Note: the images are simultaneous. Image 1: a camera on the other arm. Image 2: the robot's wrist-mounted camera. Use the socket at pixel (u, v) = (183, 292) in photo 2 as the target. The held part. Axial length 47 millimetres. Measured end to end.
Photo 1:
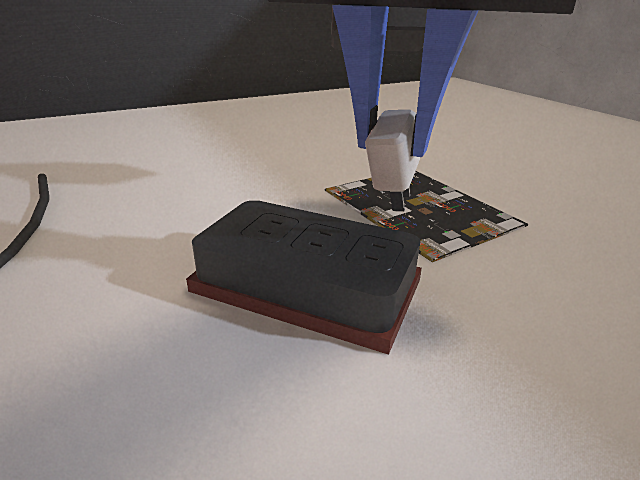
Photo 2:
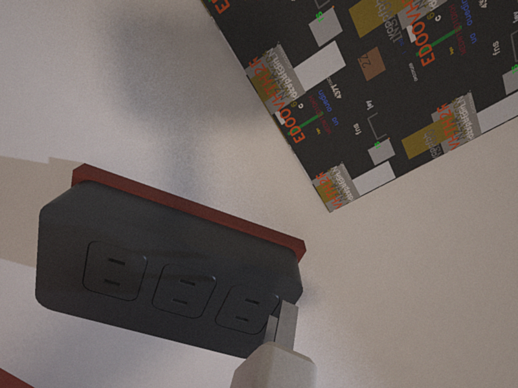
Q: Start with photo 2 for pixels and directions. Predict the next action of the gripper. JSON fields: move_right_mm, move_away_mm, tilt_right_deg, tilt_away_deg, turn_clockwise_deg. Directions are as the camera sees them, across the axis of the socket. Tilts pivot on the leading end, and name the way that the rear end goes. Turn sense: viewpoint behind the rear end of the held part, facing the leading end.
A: {"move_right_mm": -41.0, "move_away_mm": 15.2, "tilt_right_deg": 12, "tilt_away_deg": -12, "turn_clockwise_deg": 1}
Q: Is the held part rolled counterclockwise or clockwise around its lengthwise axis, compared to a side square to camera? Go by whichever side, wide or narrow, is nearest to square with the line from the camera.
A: clockwise
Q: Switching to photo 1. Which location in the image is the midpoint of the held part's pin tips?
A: (401, 203)
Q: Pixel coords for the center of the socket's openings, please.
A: (320, 238)
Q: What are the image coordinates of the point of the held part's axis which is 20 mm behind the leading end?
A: (397, 172)
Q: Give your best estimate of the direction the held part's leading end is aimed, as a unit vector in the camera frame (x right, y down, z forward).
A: [0.22, 0.75, 0.63]
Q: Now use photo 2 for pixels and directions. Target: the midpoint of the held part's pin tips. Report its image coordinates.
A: (282, 311)
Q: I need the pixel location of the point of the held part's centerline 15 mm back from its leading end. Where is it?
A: (275, 353)
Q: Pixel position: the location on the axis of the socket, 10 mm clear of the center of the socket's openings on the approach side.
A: (177, 311)
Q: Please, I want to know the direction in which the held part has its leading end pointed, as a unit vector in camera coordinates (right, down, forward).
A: [0.24, -0.58, 0.78]
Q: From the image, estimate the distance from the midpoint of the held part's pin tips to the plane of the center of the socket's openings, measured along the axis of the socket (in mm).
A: 17.3
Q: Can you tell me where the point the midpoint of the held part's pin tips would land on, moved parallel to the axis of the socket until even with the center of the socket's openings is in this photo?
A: (279, 277)
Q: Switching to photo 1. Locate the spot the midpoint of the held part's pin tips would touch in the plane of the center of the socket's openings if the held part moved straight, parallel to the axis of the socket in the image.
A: (398, 232)
